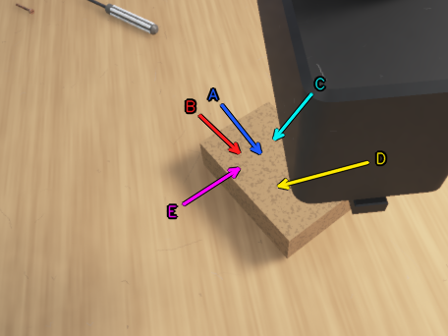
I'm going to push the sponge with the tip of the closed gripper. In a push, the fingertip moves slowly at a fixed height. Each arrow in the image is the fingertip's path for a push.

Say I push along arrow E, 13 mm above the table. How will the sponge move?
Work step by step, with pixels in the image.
The push goes from [183, 204] to [238, 169].
In the image, it goes mostly right.
The center of mass is at [277, 174].
The push's line passes above the center of mass.
Pushing right, above the center of mass, turns it clockwise.
Answer: It slides, and turns clockwise by about 20° (seen from above).
